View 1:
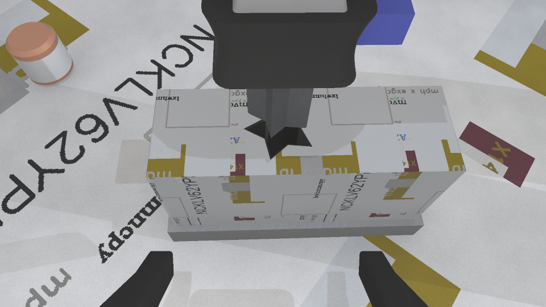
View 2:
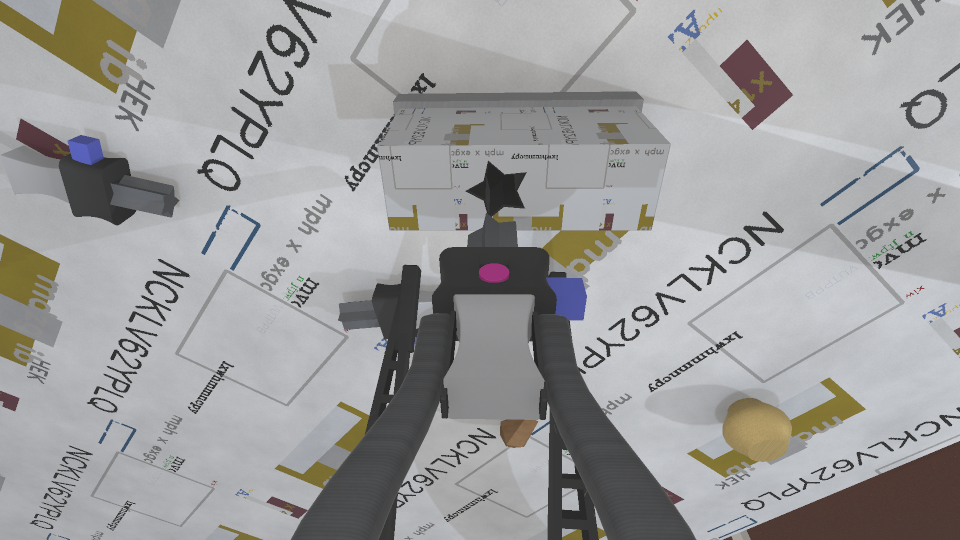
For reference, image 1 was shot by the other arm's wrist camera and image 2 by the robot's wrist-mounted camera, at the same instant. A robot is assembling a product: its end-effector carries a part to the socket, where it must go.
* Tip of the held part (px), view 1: (279, 113)
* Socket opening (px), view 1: (280, 128)
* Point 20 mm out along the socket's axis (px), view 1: (283, 92)
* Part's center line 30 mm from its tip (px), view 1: (284, 36)
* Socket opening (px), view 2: (498, 190)
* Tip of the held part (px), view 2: (494, 234)
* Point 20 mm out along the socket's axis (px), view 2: (499, 216)
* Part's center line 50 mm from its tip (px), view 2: (493, 332)
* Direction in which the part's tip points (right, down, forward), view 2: [0.03, -0.57, 0.82]
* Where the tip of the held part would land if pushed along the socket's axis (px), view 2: (494, 208)
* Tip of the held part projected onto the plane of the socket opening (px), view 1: (276, 146)
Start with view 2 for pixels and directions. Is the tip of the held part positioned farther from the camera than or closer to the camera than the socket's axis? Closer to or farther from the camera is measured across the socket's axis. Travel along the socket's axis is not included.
Farther
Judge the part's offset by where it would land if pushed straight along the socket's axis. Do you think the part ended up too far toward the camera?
No
